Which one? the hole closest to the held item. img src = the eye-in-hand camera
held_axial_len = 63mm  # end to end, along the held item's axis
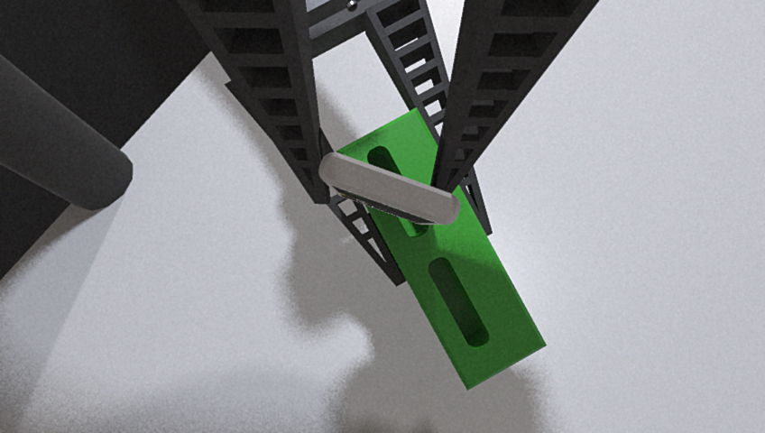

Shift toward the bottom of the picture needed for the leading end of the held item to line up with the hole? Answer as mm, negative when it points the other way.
-3.6
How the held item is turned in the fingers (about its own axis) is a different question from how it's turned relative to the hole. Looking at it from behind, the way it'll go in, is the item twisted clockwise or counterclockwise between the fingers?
clockwise
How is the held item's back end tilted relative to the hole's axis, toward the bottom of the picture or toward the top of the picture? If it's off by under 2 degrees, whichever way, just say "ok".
ok
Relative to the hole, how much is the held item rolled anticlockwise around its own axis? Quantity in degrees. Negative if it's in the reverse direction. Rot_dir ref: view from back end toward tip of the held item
42
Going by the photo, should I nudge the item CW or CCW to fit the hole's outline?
Nudge it 42° CW.
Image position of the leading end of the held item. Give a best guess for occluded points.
[383, 200]
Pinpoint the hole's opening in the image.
[397, 191]
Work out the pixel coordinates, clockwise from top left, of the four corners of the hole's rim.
[363, 153], [384, 142], [432, 229], [411, 241]
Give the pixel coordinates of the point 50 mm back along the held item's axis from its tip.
[388, 191]
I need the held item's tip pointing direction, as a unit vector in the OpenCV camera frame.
[-0.03, 0.02, 1.00]
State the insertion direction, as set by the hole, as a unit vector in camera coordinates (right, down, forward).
[-0.03, 0.02, 1.00]
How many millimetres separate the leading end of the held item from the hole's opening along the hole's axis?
Can't tell exactly from nearly end-on: about 0 to 8 mm. A look from the side would settle it.
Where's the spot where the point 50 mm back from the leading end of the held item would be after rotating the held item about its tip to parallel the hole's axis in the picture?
[388, 191]
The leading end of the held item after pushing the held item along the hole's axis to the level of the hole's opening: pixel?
[382, 200]
